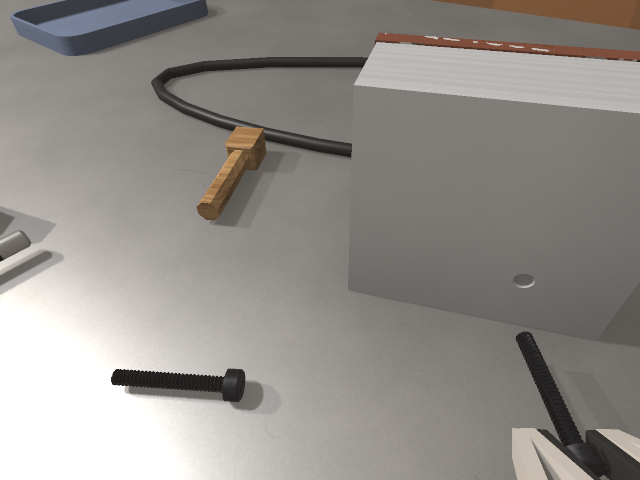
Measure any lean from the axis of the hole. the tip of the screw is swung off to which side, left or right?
left

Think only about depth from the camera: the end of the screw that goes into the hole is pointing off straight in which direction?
Away from the camera

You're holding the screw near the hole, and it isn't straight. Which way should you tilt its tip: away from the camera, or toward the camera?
toward

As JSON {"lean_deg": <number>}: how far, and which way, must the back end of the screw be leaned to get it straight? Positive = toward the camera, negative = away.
{"lean_deg": -2}

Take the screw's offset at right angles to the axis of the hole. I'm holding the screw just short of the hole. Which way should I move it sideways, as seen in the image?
Right.

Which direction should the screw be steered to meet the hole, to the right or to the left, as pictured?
It should be steered to the right.

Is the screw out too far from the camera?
Yes

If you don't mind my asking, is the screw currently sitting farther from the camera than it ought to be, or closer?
farther

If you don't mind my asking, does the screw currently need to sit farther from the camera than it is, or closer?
closer
